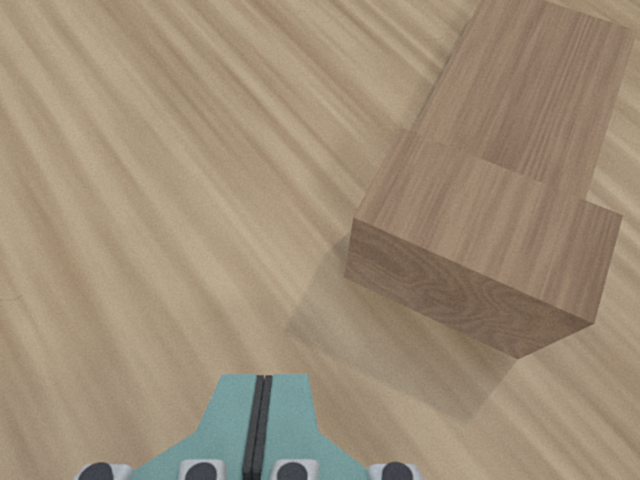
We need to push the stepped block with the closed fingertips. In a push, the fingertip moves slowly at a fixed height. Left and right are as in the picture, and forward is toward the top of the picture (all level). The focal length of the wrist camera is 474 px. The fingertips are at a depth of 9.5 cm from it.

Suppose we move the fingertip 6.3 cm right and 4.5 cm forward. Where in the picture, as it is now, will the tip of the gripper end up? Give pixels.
(539, 211)

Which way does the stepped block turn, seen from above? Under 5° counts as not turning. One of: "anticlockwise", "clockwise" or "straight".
anticlockwise
